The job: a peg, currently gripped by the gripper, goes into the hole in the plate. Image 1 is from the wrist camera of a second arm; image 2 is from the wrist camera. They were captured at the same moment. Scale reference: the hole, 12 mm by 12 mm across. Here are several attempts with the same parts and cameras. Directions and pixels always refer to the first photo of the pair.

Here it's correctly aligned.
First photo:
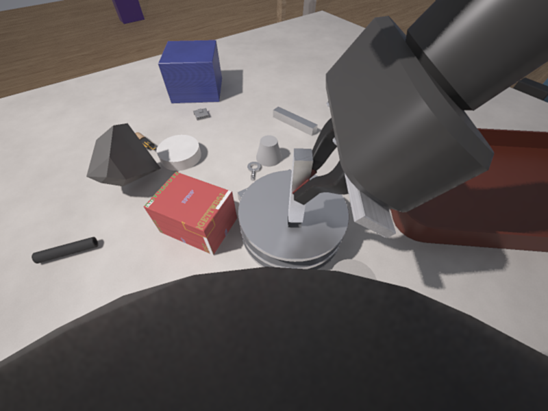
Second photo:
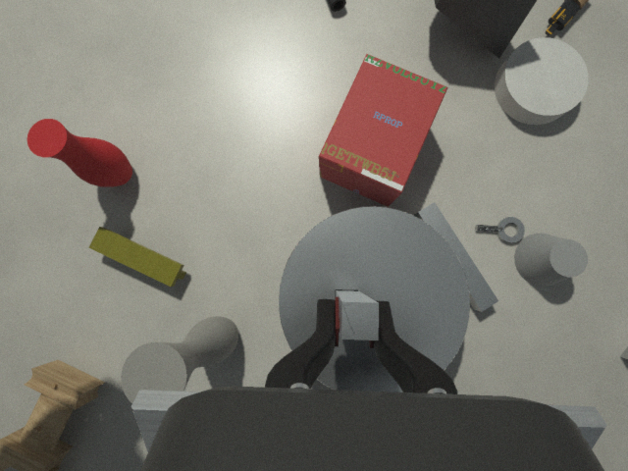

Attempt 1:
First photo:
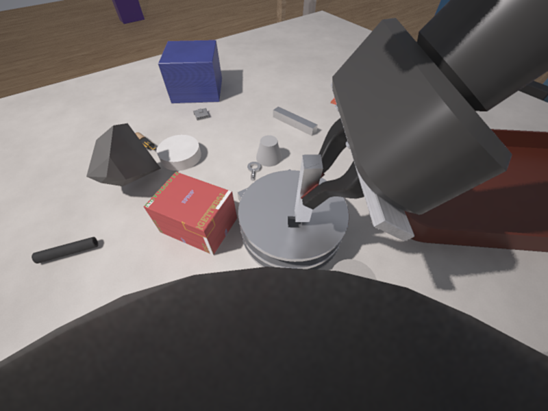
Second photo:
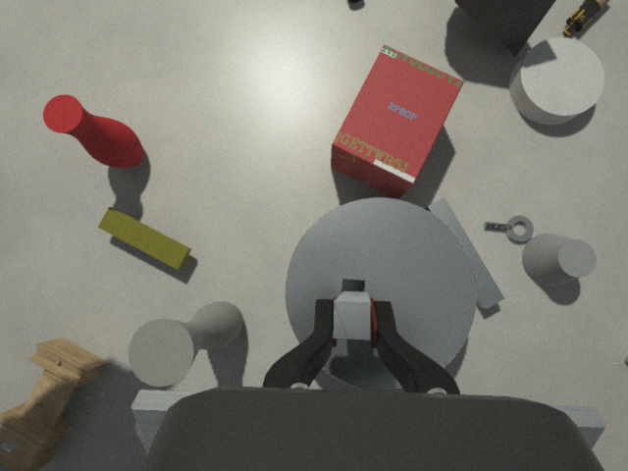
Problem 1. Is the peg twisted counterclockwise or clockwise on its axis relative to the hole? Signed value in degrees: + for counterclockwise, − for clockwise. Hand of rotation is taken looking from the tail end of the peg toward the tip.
3
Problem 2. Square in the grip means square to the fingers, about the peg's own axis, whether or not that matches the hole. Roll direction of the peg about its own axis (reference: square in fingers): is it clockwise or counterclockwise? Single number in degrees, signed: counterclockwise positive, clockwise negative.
0
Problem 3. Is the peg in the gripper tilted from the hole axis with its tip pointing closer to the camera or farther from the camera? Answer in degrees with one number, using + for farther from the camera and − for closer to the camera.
6
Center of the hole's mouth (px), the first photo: (294, 221)
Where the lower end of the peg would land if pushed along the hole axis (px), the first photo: (301, 221)

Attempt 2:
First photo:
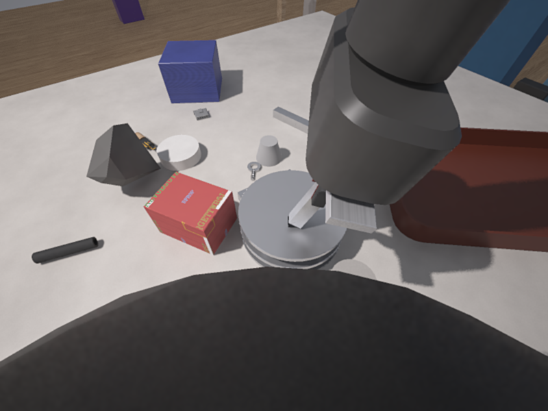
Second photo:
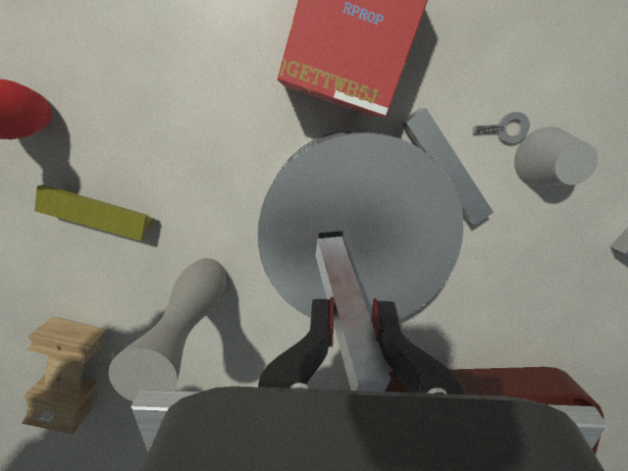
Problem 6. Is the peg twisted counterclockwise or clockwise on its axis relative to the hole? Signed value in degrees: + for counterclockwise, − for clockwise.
-7
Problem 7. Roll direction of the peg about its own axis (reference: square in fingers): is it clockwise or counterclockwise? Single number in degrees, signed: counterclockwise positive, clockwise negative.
-5
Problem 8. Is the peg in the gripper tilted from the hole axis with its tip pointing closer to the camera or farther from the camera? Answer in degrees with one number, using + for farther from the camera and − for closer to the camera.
-13
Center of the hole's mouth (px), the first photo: (294, 221)
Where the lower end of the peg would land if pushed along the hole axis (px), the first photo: (294, 223)

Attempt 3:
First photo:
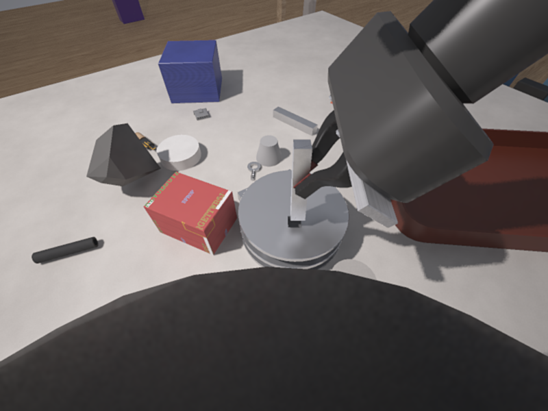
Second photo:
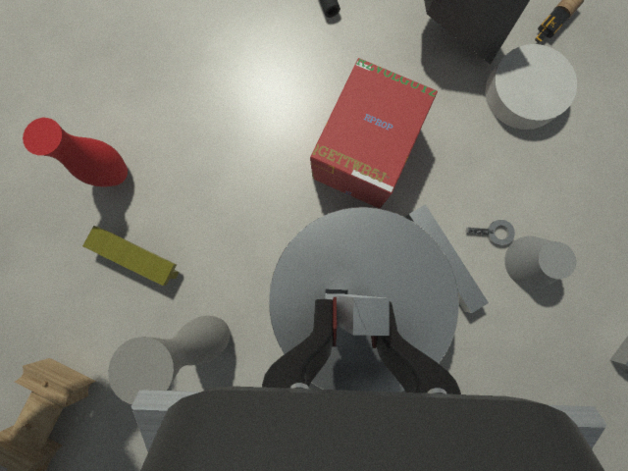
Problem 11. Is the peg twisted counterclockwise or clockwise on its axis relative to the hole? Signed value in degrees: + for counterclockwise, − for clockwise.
0
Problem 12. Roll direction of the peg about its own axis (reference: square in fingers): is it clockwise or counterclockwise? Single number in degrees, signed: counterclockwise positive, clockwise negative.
0
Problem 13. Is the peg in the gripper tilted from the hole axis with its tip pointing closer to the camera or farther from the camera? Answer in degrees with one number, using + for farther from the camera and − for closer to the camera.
-7
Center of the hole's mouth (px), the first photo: (294, 221)
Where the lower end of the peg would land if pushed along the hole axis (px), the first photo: (296, 222)

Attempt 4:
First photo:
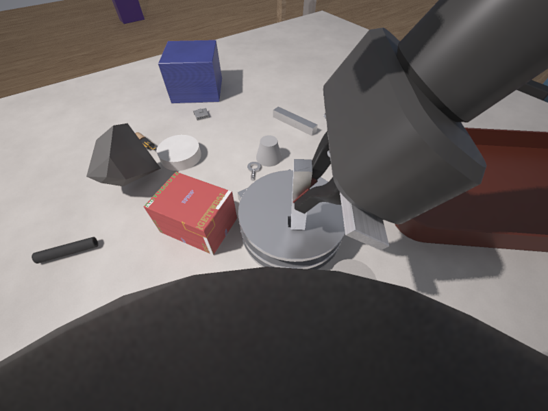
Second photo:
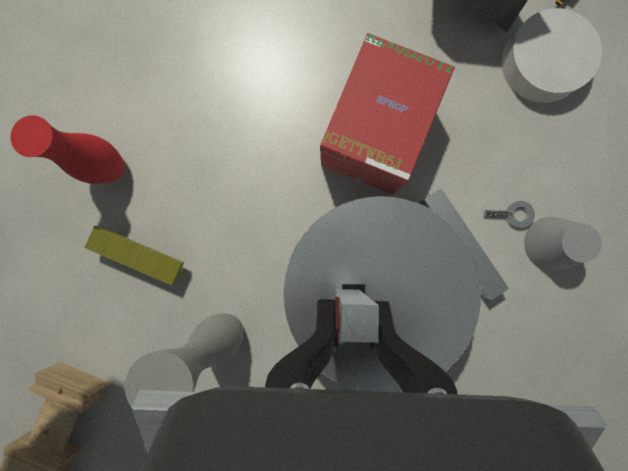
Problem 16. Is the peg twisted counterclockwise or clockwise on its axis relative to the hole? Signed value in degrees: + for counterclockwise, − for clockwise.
-2
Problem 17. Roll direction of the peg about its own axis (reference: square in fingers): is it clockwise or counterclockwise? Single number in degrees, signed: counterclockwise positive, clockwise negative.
0
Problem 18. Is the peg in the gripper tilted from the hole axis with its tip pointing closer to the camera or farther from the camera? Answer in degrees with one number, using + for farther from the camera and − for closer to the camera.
0
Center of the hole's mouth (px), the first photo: (294, 221)
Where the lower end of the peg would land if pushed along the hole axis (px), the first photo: (297, 225)

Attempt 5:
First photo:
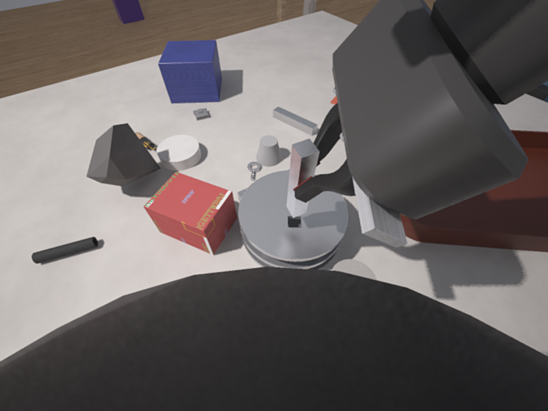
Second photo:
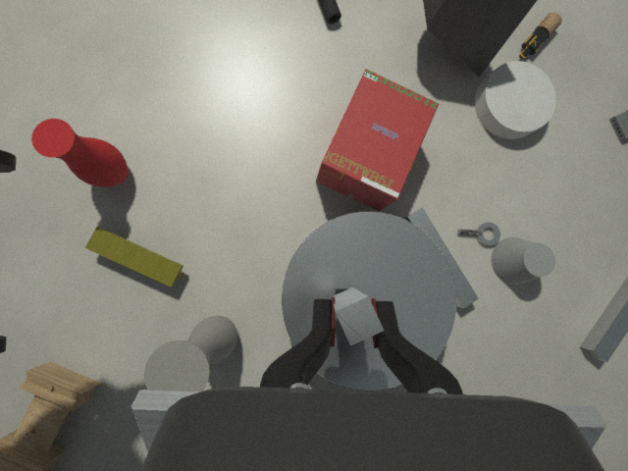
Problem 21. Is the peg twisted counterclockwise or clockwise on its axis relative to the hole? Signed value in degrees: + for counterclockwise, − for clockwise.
26
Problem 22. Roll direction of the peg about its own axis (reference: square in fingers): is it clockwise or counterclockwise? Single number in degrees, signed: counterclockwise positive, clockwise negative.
26
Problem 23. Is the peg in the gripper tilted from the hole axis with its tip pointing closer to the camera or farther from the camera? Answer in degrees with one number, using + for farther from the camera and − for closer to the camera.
6
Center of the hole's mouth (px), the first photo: (294, 221)
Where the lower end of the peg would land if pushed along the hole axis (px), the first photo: (294, 224)
